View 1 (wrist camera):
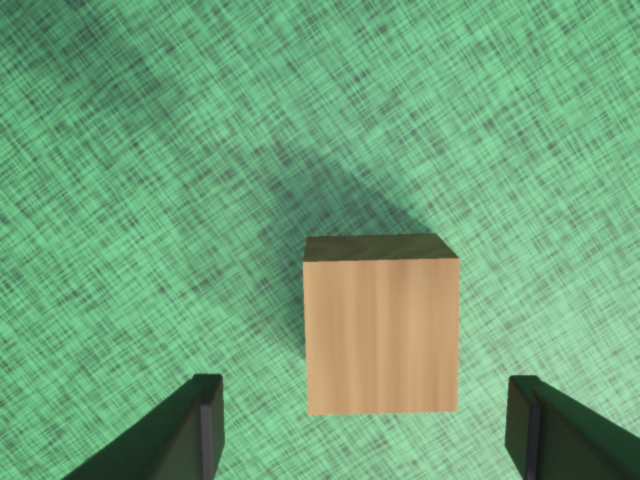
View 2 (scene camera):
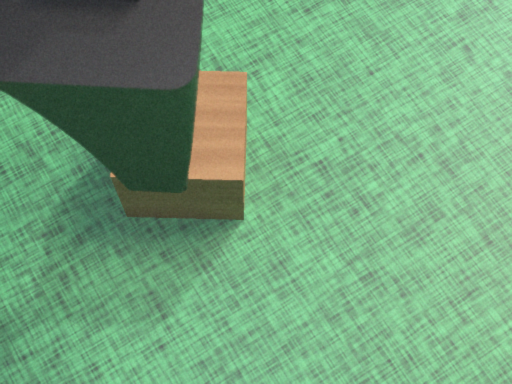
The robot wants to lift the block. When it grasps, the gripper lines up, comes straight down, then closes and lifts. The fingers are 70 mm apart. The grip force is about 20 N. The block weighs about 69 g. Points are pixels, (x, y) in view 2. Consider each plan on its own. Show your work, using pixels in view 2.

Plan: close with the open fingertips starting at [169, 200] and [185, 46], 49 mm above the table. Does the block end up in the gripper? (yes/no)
Way in: clear.
Between the pads: nothing. They close 6 mm short of it.
Answer: no

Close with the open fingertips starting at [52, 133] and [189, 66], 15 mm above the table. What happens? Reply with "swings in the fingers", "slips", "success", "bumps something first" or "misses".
Way in: clear.
The fingers overlap it by 29 mm from their tips.
They meet a corner or a slope.
That's too steep for friction to hold.
Answer: slips

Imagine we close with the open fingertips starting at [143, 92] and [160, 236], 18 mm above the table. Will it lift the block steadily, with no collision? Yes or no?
Way in: clear.
The fingers overlap it by 26 mm from their tips.
Width at the pads: 51 mm
Once gripped, the pads press on it head-on.
Weight: about 69 g
Center of mass: [185, 146], 17 mm horizontally from the middle of where it's gripped
The pads can hold that.
Answer: Yes

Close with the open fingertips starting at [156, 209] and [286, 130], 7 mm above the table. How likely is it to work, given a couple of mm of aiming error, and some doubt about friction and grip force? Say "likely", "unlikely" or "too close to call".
Way in: a finger hits the block at [131, 159].
Answer: unlikely

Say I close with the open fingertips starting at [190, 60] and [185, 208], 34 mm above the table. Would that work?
Way in: clear.
The fingers overlap it by 10 mm from their tips.
Width at the pads: 49 mm
Once gripped, the pads press on it head-on.
Weight: about 69 g
Center of mass: [185, 146], 2 mm horizontally from the middle of where it's gripped
The pads can hold that.
Answer: Yes.
